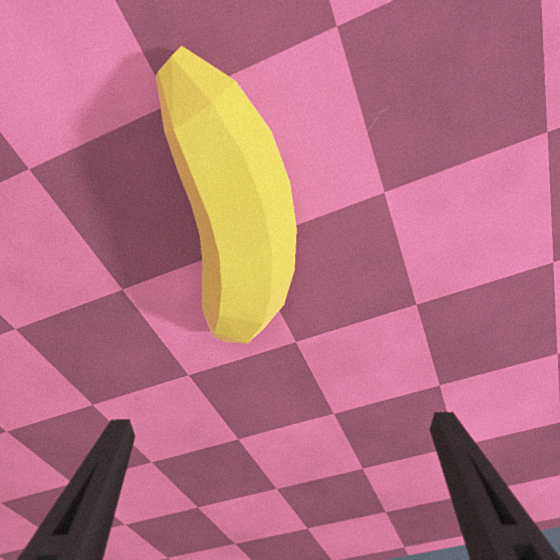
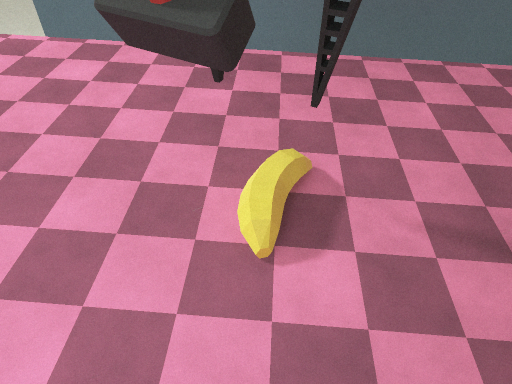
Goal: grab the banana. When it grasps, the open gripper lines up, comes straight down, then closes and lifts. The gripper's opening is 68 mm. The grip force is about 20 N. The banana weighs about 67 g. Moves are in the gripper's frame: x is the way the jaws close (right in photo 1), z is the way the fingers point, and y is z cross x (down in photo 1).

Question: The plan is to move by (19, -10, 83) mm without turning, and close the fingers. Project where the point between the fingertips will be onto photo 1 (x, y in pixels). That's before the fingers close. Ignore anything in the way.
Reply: (329, 218)

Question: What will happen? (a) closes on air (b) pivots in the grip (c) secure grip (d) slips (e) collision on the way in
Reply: e
